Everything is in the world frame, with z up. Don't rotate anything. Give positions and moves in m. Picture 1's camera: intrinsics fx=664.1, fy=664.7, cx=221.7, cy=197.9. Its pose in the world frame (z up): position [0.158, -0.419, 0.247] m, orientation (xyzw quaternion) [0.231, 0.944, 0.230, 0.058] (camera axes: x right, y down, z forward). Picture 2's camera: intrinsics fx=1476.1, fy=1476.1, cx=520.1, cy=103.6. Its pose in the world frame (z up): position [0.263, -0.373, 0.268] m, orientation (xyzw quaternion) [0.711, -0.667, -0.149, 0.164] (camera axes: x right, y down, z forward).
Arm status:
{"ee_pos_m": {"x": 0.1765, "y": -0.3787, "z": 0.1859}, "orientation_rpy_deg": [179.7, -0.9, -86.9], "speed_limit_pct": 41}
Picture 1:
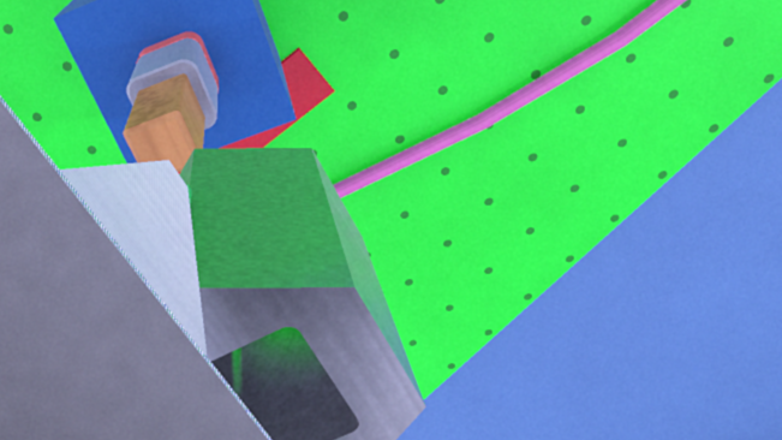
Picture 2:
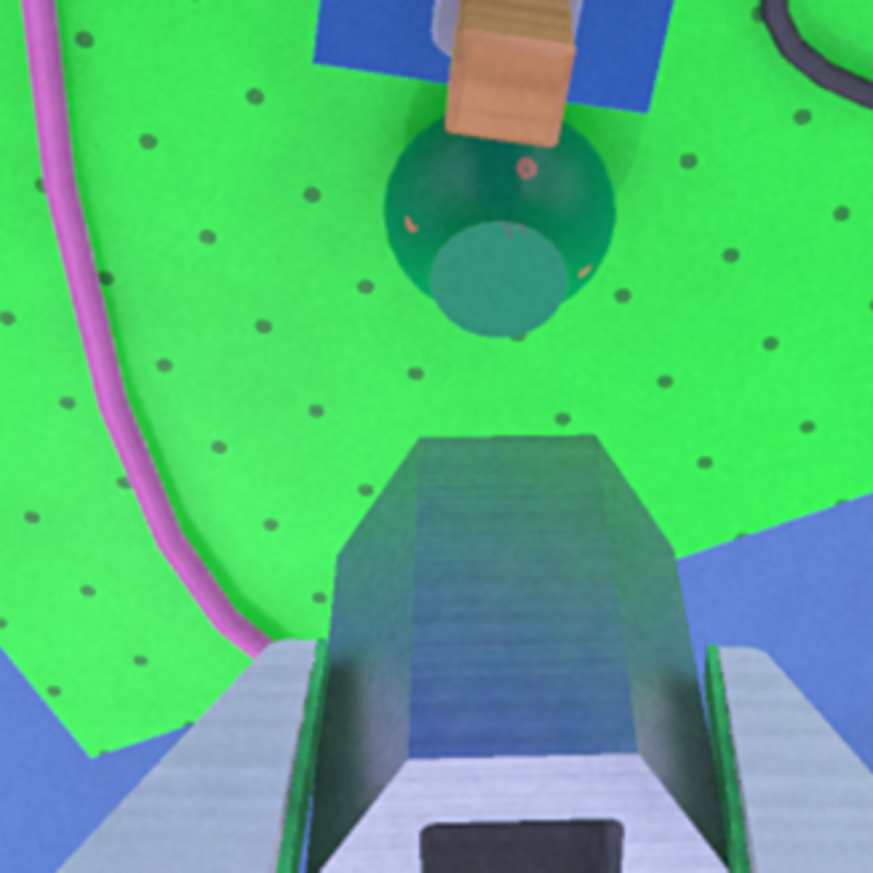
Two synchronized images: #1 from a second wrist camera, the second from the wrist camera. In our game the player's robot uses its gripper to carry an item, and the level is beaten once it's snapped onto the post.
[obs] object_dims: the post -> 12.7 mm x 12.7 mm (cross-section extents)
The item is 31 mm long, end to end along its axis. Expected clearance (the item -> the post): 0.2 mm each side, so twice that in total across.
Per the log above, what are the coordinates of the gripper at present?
{"x": 0.1765, "y": -0.3787, "z": 0.1859}

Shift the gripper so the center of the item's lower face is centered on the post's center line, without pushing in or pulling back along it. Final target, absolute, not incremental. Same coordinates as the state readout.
{"x": 0.1952, "y": -0.3778, "z": 0.1859}

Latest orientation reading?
[179.7, -0.9, -86.9]

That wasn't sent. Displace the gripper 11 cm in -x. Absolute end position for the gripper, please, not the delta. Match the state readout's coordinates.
{"x": 0.0665, "y": -0.3787, "z": 0.1859}
